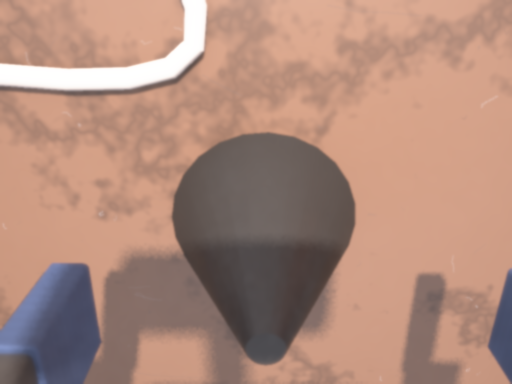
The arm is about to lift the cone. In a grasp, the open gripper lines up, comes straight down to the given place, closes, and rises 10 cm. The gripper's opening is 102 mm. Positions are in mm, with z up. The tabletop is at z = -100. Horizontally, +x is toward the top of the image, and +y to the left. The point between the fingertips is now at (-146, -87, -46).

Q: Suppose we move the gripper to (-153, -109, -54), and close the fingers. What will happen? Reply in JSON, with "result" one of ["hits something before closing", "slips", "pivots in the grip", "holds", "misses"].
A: {"result": "holds"}

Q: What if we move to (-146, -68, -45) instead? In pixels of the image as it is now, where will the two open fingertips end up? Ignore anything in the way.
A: (20, 307) and (423, 311)

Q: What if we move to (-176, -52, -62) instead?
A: (13, 351) and (340, 354)

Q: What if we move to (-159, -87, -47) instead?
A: (104, 342) and (484, 346)

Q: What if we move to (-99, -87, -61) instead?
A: (90, 111) and (510, 114)

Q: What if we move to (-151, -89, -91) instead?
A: (146, 235) and (440, 238)
